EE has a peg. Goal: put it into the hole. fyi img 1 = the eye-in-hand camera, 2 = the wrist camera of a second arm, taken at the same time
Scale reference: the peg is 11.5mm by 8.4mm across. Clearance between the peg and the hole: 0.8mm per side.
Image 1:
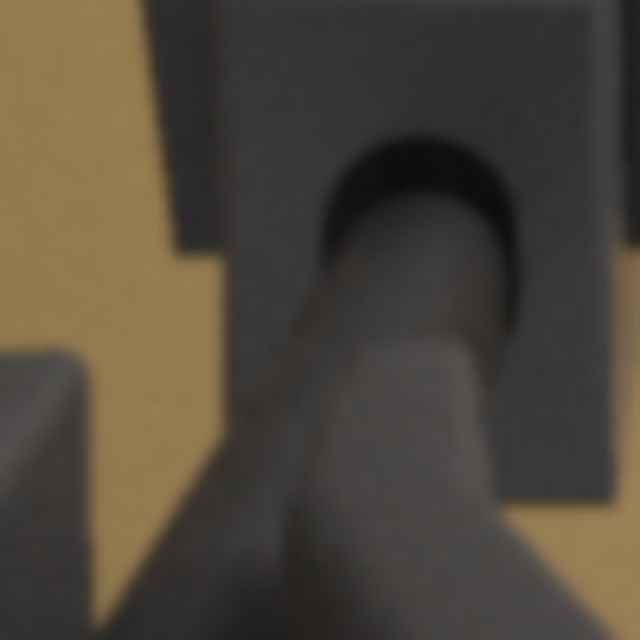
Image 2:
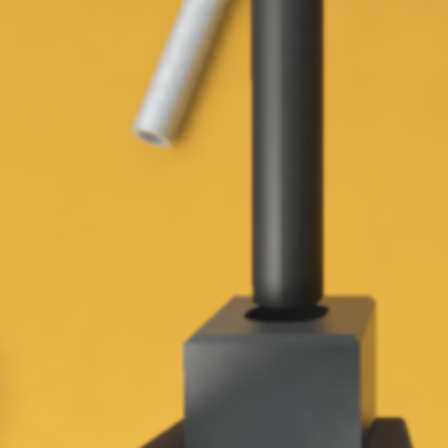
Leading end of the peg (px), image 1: [420, 310]
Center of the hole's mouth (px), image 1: [419, 264]
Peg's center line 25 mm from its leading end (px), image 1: [365, 423]
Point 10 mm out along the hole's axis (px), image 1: [401, 308]
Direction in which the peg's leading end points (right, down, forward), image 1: [0.01, 0.03, 1.00]
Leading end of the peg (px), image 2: [288, 298]
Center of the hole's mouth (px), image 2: [287, 312]
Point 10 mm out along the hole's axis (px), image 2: [286, 231]
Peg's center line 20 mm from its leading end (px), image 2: [288, 137]
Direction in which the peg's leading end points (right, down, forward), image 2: [-0.01, 1.00, 0.08]
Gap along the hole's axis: 1.4 mm
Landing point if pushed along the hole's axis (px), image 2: [288, 309]
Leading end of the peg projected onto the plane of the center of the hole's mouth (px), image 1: [423, 304]

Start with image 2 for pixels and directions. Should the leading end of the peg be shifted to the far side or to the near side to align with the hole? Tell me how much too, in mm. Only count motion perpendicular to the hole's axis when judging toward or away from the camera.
2.0 mm to the near side

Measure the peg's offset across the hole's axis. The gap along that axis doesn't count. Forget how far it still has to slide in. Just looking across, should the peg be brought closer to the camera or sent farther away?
closer

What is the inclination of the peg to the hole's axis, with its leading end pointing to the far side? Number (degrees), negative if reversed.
1

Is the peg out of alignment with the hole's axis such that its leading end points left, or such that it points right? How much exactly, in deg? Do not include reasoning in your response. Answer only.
0°

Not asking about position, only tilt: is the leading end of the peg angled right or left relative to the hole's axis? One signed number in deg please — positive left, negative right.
0

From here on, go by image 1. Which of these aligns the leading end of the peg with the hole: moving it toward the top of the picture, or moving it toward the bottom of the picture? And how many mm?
2.0 mm up

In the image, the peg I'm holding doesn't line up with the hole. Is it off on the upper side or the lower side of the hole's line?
lower
